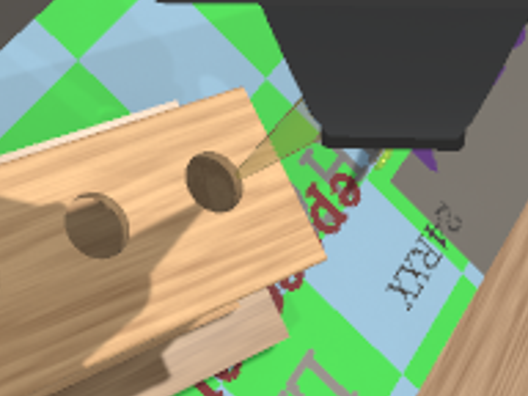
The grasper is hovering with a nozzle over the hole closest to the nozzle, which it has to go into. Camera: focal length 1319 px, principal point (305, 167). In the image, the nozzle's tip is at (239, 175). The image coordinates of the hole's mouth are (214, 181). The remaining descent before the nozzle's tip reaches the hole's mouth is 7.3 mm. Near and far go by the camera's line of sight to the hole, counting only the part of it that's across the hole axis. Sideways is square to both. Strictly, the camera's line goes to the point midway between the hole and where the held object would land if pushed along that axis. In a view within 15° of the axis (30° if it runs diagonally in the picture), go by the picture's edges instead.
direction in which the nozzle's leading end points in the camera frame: [-0.50, 0.36, 0.79]
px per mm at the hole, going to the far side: 5.0
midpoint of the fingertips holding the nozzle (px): (394, 62)
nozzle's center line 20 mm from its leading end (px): (302, 126)
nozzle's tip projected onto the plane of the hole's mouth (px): (217, 190)
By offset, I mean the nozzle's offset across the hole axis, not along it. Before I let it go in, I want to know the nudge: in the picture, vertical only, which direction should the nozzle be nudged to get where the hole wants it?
Up
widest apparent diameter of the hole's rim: 66 px
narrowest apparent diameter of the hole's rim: 53 px
